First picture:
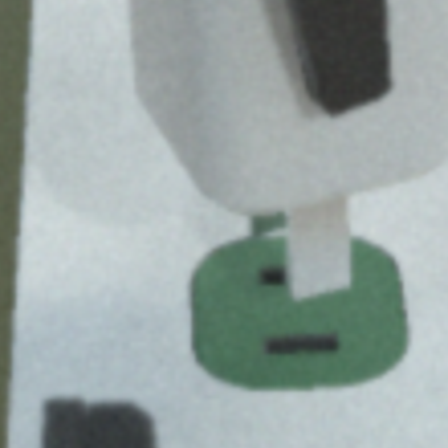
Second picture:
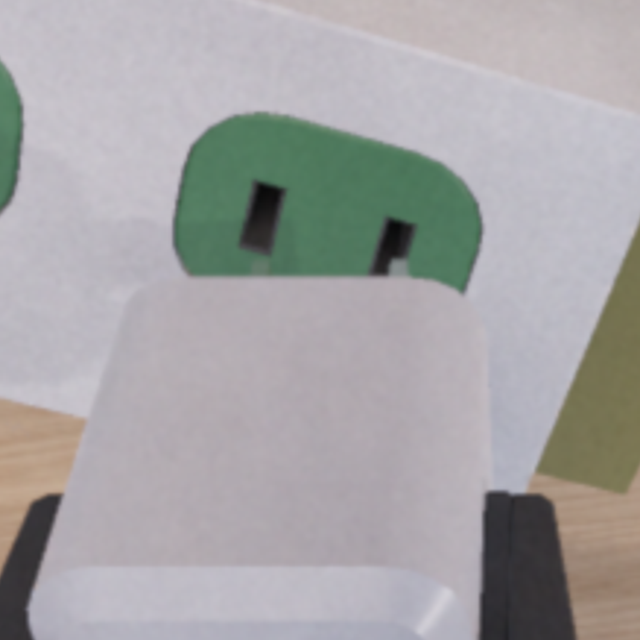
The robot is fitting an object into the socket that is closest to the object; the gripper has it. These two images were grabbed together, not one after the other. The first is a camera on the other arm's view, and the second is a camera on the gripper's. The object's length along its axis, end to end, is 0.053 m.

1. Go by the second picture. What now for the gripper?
Twist the object 18° clockwise, as seen from its back end. Move the object 1.4 mm left. Then push it straight in.
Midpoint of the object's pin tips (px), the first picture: [297, 260]
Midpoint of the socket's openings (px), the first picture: [298, 308]
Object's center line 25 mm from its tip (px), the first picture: [291, 53]
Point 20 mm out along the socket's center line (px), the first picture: [293, 151]
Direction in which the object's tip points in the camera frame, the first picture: [0.03, 0.76, 0.65]
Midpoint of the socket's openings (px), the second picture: [327, 236]
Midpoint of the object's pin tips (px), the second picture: [334, 285]
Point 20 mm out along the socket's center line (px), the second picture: [304, 366]
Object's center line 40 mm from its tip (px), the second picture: [282, 595]
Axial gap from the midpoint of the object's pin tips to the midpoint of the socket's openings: 7.4 mm
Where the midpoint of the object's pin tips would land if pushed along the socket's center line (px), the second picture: [342, 240]
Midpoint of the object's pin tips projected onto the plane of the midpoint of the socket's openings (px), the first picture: [298, 316]
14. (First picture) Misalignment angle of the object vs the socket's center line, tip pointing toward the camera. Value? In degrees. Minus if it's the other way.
0
